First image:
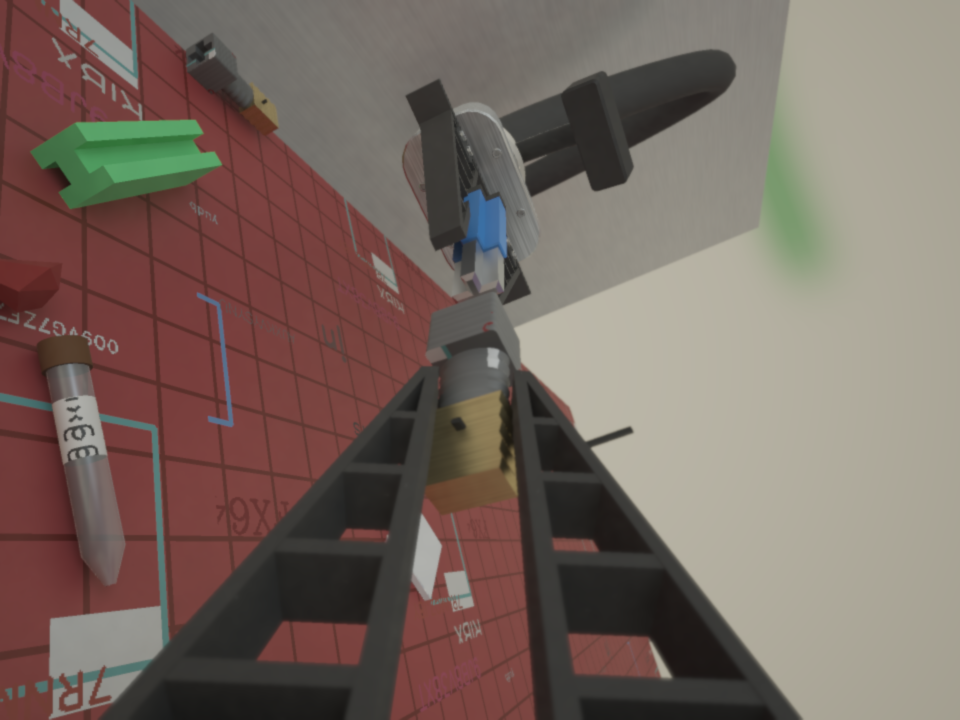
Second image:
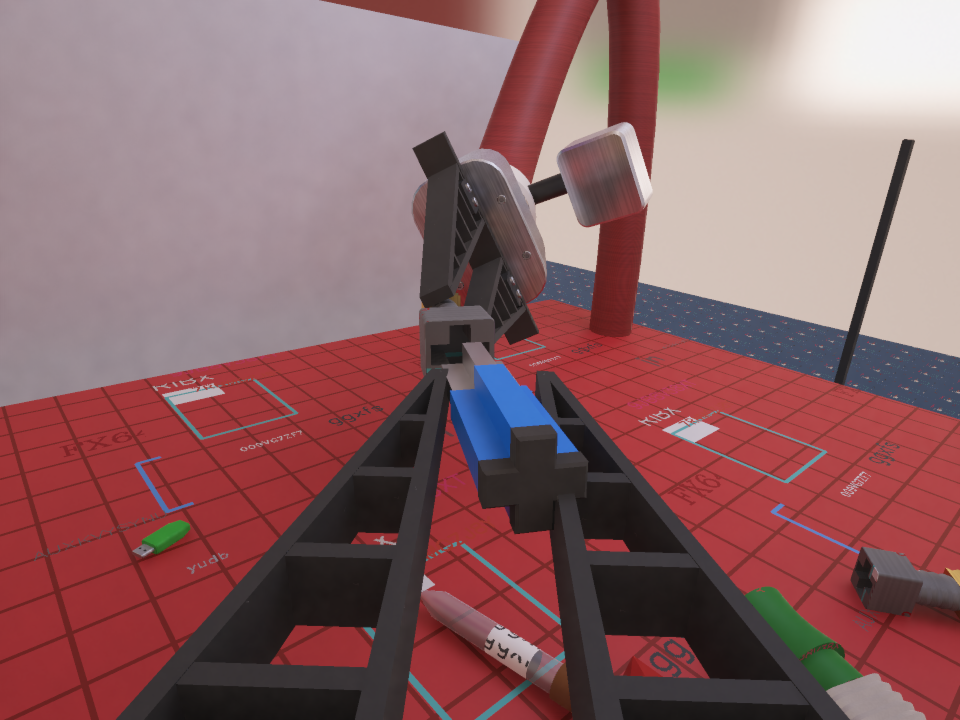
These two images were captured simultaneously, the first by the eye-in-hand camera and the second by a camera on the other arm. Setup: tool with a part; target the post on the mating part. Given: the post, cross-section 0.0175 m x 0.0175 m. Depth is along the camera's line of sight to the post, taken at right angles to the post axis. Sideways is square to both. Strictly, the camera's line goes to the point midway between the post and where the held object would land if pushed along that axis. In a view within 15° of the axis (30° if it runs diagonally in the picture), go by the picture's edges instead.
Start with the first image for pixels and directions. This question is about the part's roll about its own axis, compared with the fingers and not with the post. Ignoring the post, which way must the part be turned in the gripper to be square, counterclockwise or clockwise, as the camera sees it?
It must be turned clockwise in the gripper.
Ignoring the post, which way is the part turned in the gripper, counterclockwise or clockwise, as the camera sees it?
It's turned counterclockwise in the gripper.
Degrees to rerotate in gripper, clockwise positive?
+26°
